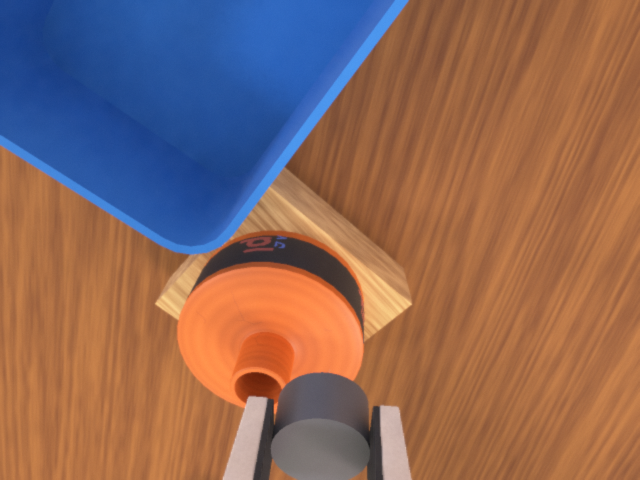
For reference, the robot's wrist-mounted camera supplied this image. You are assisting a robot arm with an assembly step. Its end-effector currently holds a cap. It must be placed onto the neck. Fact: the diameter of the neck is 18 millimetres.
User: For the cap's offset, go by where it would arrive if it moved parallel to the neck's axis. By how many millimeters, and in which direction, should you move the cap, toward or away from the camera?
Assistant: 16.5 mm away from the camera

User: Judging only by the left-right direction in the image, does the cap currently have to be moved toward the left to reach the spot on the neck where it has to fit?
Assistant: Yes

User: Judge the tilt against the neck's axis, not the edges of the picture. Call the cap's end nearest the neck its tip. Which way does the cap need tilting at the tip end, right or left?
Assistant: Right
